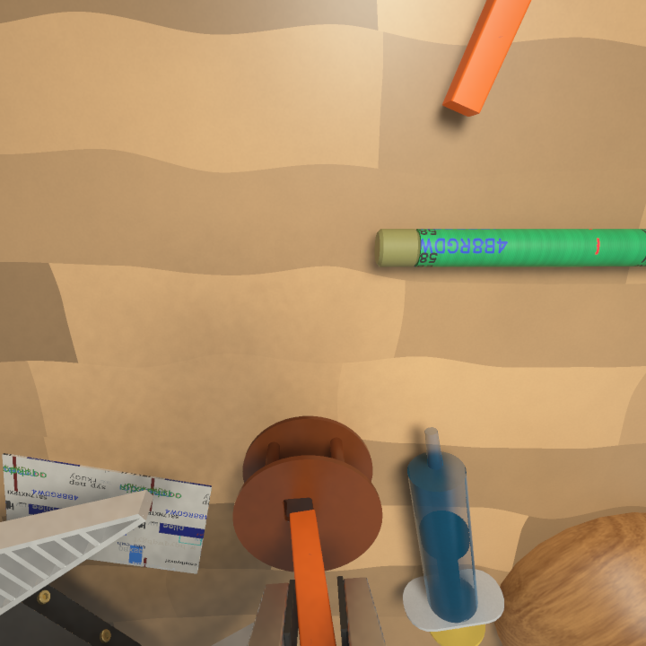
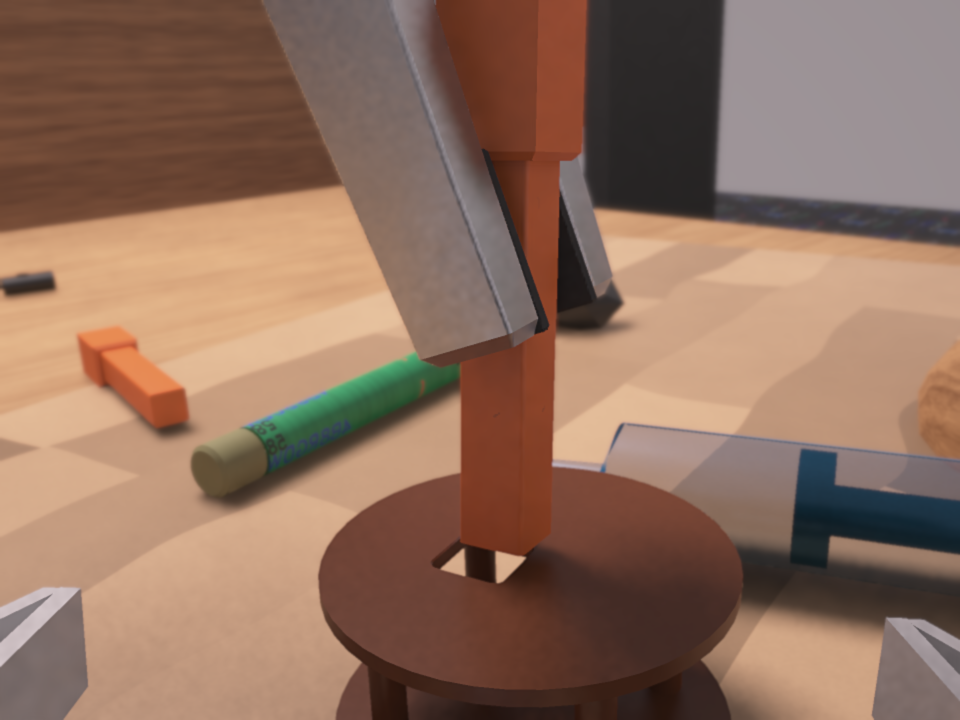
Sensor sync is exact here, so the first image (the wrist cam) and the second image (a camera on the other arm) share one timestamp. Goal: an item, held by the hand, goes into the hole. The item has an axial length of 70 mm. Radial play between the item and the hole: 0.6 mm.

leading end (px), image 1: (303, 521)
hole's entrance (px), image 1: (298, 510)
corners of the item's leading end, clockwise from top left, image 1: (289, 513), (314, 509), (316, 528), (291, 532)
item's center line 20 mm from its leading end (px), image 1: (309, 571)
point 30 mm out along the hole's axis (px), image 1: (296, 589)
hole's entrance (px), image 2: (482, 555)
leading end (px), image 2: (506, 536)
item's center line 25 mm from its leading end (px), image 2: (508, 351)
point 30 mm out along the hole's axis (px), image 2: (474, 339)
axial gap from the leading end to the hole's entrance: 3 mm
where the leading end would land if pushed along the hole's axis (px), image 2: (506, 554)
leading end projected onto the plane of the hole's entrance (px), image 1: (303, 515)
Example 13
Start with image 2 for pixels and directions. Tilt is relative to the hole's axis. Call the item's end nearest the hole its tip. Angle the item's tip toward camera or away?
away
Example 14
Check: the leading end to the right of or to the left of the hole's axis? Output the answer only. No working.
right
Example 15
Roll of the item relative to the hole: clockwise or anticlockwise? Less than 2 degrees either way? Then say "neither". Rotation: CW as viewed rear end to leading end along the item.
neither
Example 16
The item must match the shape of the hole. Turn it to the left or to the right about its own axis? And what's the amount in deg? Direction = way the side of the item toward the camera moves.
0 degrees
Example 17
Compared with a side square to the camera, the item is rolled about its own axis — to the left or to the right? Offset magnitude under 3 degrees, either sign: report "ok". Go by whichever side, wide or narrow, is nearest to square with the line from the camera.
left
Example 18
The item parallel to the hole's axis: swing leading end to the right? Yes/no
yes
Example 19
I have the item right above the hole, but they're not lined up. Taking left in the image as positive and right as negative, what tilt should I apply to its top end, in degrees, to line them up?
2°
